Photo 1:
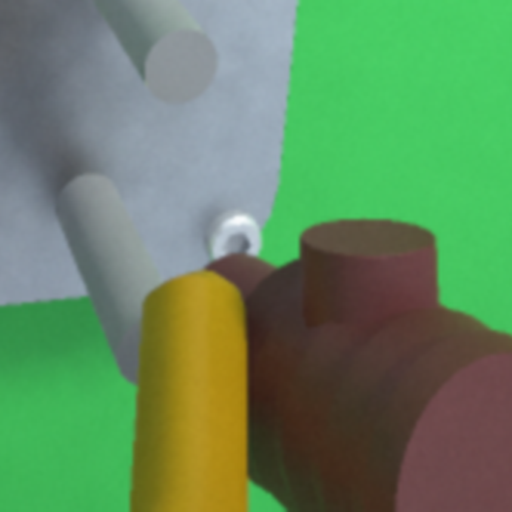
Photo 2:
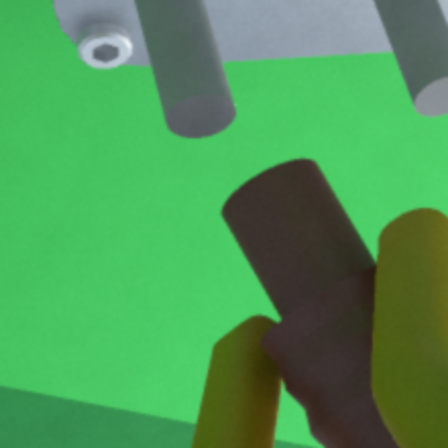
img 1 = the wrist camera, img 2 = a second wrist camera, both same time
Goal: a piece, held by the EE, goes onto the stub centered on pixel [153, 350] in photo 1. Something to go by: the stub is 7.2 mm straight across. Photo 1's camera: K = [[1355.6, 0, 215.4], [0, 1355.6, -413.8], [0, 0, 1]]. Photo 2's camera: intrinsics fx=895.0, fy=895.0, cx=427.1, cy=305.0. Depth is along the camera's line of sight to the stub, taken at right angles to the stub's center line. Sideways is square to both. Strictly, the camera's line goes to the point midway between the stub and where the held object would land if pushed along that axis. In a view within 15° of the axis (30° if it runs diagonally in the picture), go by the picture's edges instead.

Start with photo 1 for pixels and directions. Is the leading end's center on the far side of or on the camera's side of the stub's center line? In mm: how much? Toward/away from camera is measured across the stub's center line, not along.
Camera's side, 2.8 mm
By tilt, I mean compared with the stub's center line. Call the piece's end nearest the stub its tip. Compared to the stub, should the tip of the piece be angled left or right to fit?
Right.
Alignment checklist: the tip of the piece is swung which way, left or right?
left
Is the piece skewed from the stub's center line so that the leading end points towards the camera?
No
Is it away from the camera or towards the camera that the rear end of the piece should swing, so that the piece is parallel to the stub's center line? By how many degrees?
Away, 10°
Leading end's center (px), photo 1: (231, 321)
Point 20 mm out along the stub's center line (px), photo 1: (223, 504)
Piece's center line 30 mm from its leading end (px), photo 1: (426, 444)
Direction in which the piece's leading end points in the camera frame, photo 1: [-0.46, 0.18, 0.87]
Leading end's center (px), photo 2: (268, 188)
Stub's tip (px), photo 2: (201, 117)
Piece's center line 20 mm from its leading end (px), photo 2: (362, 347)
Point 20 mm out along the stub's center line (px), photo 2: (248, 287)
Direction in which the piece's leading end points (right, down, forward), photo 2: [-0.51, -0.85, 0.13]
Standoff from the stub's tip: 6.2 mm
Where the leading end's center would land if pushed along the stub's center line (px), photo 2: (254, 140)
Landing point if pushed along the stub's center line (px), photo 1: (209, 282)
